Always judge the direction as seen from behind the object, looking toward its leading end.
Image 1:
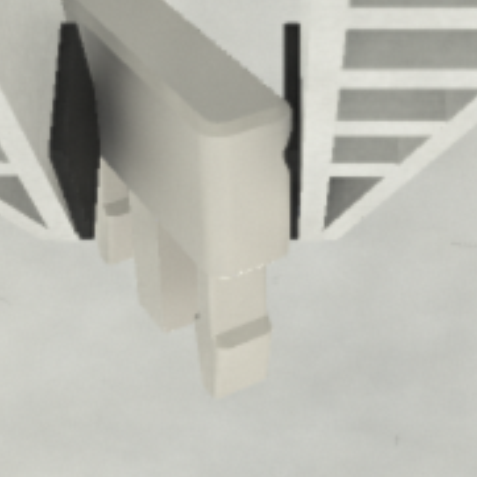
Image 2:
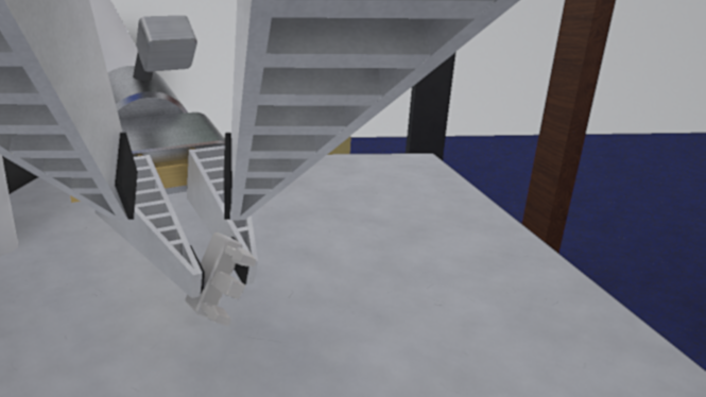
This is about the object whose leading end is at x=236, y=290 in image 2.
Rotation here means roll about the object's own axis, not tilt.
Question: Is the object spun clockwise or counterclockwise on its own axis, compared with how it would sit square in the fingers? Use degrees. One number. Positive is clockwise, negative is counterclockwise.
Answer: -31

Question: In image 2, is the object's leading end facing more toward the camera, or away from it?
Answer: Toward
